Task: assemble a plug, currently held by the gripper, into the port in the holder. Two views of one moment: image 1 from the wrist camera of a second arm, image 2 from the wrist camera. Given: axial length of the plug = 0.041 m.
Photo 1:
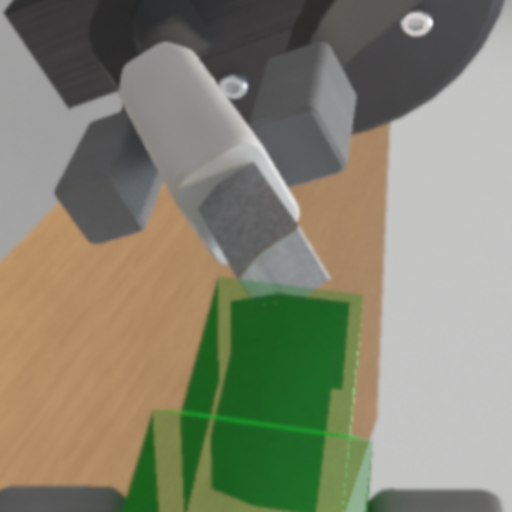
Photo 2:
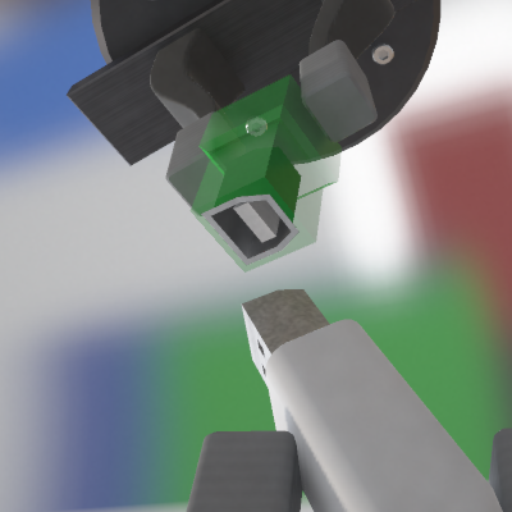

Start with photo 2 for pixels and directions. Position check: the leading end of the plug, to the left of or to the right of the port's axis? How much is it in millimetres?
Right, 5 mm
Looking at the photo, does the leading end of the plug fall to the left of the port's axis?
No
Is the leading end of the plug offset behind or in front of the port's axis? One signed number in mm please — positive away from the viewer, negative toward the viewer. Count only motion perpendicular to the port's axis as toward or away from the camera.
+2
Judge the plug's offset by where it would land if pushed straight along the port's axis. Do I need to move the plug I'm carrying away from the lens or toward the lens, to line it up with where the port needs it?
I need to move it toward the lens.
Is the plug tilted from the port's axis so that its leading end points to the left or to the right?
Left
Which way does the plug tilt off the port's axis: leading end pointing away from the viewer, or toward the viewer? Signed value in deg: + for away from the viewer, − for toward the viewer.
+17
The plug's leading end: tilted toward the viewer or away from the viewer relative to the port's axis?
Away
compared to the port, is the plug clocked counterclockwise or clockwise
clockwise
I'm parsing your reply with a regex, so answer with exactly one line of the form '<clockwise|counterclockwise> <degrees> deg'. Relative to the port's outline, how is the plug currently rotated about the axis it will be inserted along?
clockwise 26 deg
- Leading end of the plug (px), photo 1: [282, 275]
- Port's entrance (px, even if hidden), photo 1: [287, 340]
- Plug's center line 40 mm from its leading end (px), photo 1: [164, 86]
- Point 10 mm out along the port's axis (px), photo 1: [303, 253]
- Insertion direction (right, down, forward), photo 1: [-0.16, 0.52, -0.84]
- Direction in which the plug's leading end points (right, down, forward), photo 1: [0.35, 0.41, -0.84]
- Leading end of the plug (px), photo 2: [276, 319]
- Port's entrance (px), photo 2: [254, 226]
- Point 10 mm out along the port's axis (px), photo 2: [240, 283]
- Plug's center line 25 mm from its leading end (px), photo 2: [379, 476]
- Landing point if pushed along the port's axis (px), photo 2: [289, 247]
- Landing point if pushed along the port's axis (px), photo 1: [261, 380]
